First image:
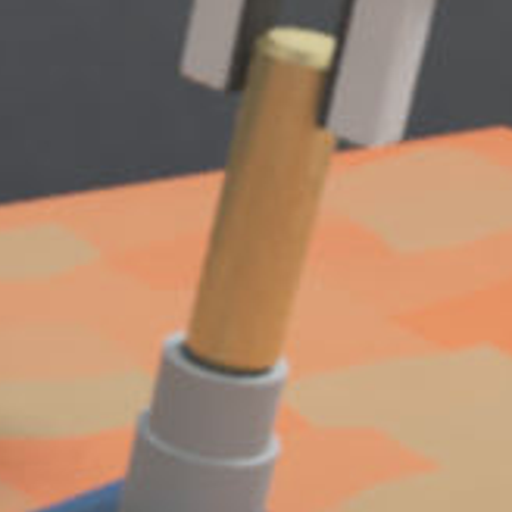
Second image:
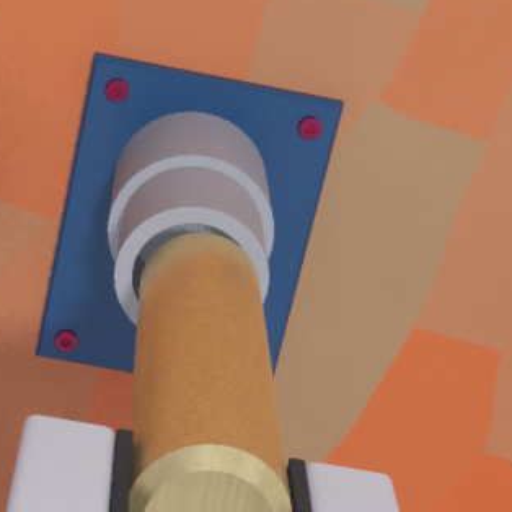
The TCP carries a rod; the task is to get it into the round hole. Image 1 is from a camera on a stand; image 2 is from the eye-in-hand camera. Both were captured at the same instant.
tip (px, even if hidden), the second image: (199, 283)
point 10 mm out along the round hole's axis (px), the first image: (235, 311)
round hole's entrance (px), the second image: (191, 278)
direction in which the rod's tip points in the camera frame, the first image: [-0.14, 0.89, 0.43]
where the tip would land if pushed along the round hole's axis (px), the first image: (229, 359)
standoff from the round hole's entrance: 0.5 mm
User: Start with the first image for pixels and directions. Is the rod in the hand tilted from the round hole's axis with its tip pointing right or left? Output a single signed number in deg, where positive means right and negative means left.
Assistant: -1
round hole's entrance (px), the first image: (225, 356)
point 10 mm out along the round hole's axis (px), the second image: (192, 308)
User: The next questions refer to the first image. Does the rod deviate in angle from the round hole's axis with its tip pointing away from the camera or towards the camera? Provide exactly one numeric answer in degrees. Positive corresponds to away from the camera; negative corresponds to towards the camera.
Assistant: -3
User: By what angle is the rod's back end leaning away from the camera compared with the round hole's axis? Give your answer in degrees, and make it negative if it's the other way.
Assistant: 3
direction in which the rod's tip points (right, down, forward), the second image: [0.00, -0.24, 0.97]
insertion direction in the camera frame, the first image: [-0.11, 0.88, 0.47]
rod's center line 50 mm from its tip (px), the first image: (289, 118)
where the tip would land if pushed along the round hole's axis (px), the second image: (199, 281)
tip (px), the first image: (230, 357)
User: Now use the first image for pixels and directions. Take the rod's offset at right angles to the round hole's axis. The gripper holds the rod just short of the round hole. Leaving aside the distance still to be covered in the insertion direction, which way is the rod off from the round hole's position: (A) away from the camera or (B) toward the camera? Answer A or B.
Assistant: B
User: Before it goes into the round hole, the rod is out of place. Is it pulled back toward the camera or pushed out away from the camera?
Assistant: Pulled back
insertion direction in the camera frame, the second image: [0.00, -0.29, 0.96]
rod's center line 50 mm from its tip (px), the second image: (205, 454)
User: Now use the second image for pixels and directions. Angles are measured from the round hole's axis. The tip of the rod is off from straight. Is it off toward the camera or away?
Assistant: away
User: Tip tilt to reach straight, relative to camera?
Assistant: 3° toward the camera.
